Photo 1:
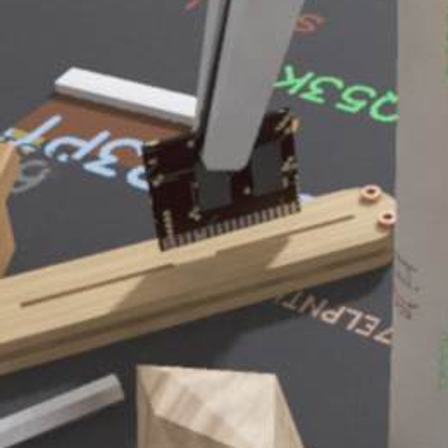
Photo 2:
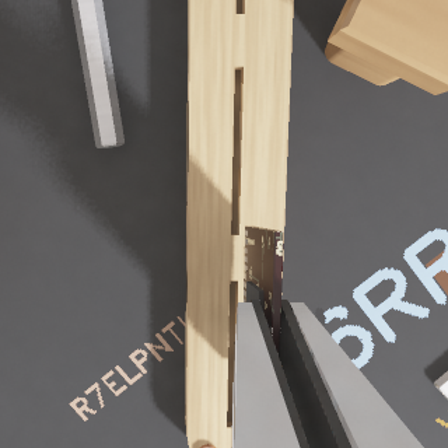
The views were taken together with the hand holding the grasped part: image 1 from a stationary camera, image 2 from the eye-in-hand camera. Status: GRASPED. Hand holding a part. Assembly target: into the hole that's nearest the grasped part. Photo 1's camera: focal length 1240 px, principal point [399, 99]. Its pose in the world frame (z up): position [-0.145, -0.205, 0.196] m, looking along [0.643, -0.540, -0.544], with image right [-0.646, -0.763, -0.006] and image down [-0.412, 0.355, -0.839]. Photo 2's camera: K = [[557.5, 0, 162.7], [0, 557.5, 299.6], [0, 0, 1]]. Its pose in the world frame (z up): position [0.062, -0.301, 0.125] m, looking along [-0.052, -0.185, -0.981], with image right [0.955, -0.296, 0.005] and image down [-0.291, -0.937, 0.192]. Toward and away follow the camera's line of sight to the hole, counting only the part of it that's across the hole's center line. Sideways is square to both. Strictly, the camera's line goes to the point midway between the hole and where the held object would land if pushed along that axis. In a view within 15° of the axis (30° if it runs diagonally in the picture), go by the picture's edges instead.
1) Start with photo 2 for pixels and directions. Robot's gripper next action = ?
Move the part 9.0 mm left and 10.6 mm to the far side. Then push it straight in.
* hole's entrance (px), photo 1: [286, 234]
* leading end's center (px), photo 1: [231, 230]
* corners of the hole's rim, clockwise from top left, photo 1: [214, 251], [352, 214], [355, 218], [216, 255]
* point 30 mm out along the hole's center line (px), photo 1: [279, 139]
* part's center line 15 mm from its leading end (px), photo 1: [224, 184]
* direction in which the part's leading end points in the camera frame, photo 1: [0.04, 0.84, 0.54]
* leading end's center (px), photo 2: [246, 305]
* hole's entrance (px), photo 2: [232, 356]
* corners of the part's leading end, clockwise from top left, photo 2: [244, 226], [251, 225], [248, 381], [241, 381]
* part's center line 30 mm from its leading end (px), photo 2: [273, 333]
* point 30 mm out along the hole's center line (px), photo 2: [251, 400]
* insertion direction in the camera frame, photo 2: [-0.01, -0.19, 0.98]
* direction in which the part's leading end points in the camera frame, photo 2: [-0.02, -0.16, 0.99]
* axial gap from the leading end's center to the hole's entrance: 3.7 mm
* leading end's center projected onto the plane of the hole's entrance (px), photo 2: [244, 302]
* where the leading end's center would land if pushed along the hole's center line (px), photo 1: [232, 242]
